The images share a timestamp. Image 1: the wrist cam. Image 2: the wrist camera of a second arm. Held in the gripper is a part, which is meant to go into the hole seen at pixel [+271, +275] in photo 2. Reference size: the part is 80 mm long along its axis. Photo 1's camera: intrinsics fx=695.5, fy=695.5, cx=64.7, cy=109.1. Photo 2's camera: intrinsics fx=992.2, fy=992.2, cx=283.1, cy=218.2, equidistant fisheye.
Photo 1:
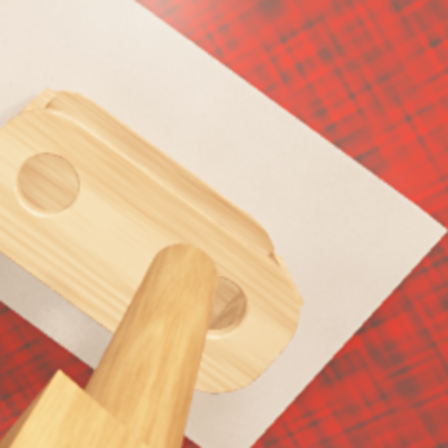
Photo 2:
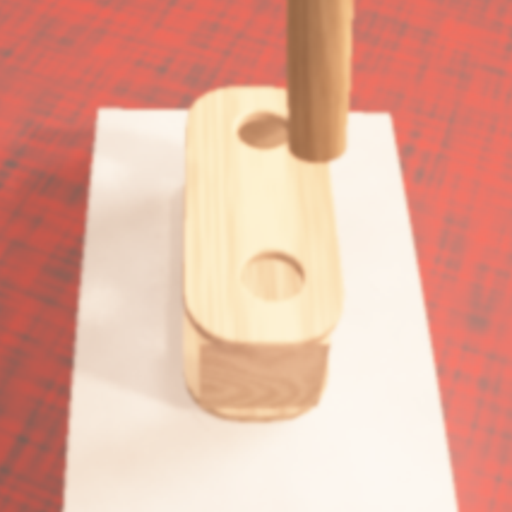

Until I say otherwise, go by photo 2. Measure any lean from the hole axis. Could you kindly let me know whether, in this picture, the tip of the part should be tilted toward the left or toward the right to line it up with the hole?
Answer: The tip should be tilted toward the left.
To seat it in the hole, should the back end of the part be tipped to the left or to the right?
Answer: right
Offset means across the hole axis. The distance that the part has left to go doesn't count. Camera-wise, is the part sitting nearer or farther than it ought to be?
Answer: farther
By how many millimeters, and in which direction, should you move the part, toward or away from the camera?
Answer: 17 mm toward the camera
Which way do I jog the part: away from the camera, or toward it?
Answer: toward
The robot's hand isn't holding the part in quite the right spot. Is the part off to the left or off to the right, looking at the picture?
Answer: It's off to the right.
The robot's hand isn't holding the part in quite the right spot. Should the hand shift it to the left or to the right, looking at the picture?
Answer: It should shift it to the left.
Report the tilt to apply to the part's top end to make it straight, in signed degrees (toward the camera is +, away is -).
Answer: +8.5°
